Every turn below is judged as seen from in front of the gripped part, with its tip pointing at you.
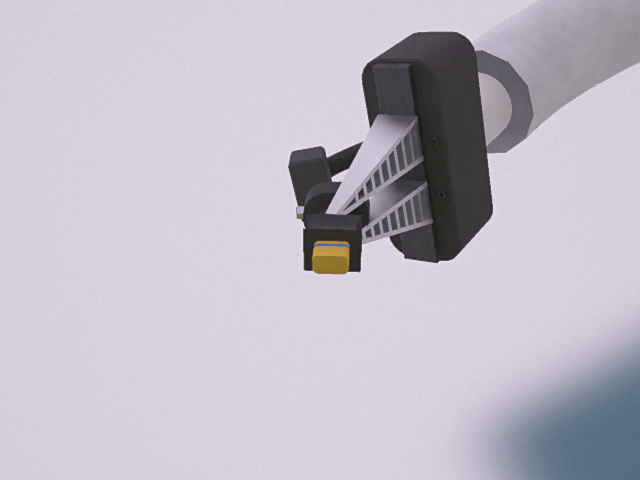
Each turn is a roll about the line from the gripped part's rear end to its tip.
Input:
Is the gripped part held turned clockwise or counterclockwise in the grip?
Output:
Clockwise

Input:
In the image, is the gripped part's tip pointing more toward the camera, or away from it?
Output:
Toward
